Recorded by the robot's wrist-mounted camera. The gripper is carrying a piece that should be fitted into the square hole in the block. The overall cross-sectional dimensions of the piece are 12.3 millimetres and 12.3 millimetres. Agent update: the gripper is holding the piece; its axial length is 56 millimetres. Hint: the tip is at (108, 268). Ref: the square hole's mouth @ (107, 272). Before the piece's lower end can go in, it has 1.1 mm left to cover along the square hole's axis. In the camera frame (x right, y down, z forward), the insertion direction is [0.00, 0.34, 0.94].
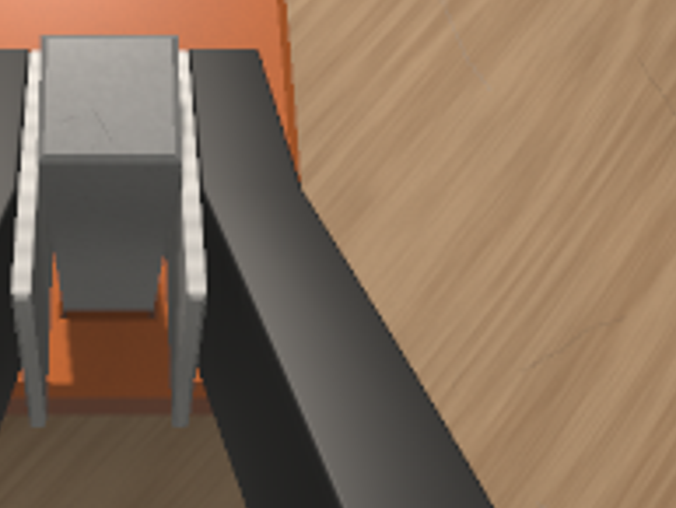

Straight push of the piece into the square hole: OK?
Yes. It's lined up and straight, so slide it straight in.
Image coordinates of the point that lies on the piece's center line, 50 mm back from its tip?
(109, 124)
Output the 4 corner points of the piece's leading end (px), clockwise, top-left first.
(69, 230), (147, 230), (148, 306), (68, 306)
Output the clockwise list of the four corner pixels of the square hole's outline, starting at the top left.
(61, 227), (154, 227), (155, 318), (60, 318)
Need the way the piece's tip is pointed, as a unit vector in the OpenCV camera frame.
[0.00, 0.34, 0.94]
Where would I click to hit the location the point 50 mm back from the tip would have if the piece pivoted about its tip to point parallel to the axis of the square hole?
(108, 123)
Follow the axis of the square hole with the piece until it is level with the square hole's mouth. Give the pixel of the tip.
(108, 270)
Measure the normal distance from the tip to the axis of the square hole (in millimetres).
0.4 mm
